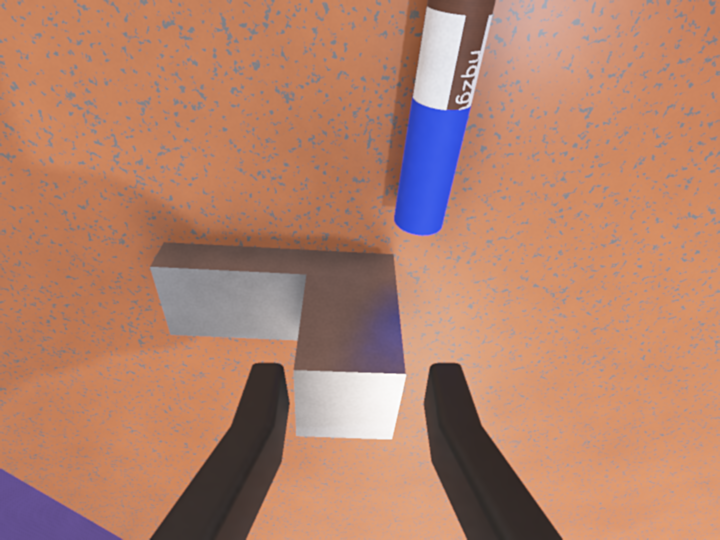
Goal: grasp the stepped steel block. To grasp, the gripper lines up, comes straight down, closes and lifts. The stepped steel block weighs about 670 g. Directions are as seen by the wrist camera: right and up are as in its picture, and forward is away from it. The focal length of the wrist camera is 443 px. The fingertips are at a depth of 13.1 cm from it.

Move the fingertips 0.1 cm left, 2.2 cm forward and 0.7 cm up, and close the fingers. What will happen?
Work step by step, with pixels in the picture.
Open fingertips: (294, 349) and (413, 349)
Their height above the table: 3.1 cm
Way in: clear.
The fingers overlap it by 2.3 cm from their tips.
Width at the pads: 3.1 cm
Once gripped, the pads press on it head-on.
Weight: about 670 g
Center of mass: (312, 324), 1.3 cm horizontally from the middle of where it's gripped
The pads can hold that.
Answer: It's held firmly, and lifts cleanly.

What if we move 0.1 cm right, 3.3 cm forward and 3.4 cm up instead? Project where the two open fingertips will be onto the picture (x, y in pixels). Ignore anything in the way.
(303, 271) and (414, 271)

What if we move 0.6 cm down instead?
(287, 406) and (426, 406)
